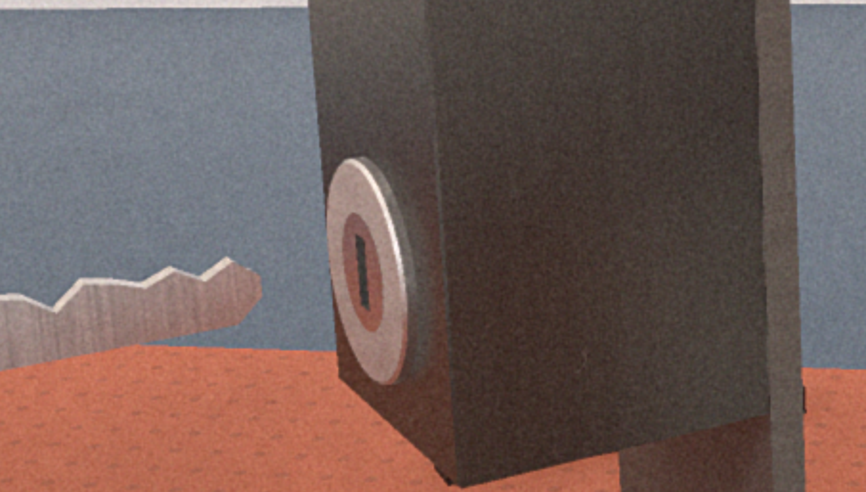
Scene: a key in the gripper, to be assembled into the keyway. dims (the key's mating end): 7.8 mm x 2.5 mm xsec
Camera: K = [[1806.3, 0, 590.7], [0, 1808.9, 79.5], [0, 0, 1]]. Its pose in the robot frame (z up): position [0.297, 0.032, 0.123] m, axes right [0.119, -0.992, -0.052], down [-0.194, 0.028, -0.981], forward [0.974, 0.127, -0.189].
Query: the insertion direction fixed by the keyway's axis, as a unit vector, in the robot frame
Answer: [0.55, -0.84, 0.00]
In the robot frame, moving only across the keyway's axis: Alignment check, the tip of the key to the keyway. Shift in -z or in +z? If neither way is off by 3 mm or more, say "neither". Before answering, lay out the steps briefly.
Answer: Move down in the image ≈ 0.9 mm, along [-0.25, -0.16, -0.96]
Move away from the camera ≈ -2.5 mm, along [0.80, 0.52, -0.29]
z: 0.9 × -0.96 + -2.5 × -0.29 = -0.1 mm
=> neither
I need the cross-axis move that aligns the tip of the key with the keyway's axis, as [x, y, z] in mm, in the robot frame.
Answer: [-2.3, -1.5, -0.1]
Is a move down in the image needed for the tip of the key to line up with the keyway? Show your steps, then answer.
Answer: Leading end at [258, 283], keyway at [362, 272]
Gap along the axis ≈ 11.5 mm
Pushed straight in, it lands at [354, 265]
Its miss has a component of 8.1 px up in the image
Scale that way ≈ 8.76 px/mm
Offset = 8.1 / 8.76 = 0.9 mm
=> Yes
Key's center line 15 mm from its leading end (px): [124, 308]
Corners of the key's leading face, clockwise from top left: [254, 270], [260, 275], [262, 296], [256, 290]
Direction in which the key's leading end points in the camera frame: [0.90, -0.13, 0.42]
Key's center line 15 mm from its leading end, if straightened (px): [124, 308]
